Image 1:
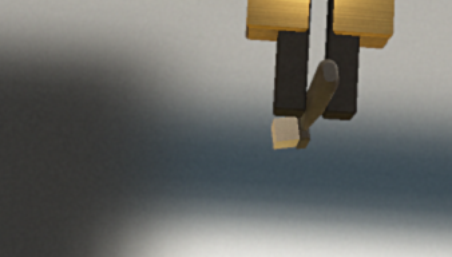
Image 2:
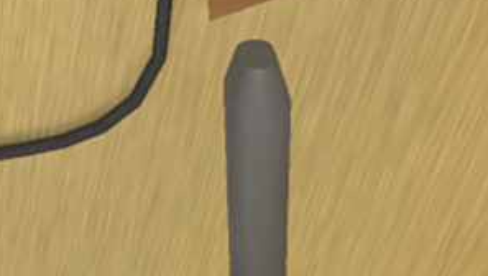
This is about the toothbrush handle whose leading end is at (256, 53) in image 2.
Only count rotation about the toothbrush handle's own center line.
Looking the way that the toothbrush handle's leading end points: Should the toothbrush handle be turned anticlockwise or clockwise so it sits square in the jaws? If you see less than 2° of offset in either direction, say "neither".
Anticlockwise

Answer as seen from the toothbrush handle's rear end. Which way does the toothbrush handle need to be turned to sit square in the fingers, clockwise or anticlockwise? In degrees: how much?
Anticlockwise, 9.9°

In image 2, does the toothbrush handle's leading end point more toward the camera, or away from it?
Toward

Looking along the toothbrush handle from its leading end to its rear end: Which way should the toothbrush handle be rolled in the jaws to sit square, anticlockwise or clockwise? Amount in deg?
Clockwise, 9.9°
